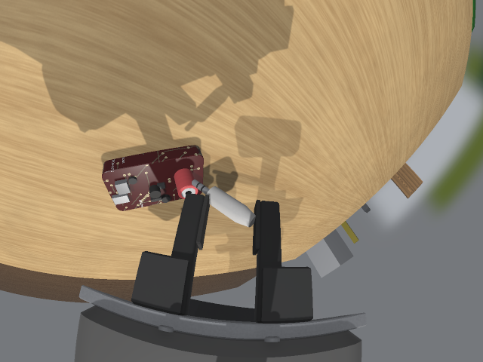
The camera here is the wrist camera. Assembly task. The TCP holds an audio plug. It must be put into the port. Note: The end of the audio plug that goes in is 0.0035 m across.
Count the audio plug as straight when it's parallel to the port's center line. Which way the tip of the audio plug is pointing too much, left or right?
It points too much to the left.
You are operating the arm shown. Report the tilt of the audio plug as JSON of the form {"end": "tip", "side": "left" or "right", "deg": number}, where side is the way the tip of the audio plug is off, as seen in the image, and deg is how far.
{"end": "tip", "side": "left", "deg": 29}
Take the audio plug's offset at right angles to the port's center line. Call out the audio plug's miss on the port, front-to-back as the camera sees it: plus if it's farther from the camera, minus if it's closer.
-10.8 mm
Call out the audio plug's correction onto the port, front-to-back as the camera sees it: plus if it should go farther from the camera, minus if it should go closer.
+10.8 mm
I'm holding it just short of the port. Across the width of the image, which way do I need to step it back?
To the left.
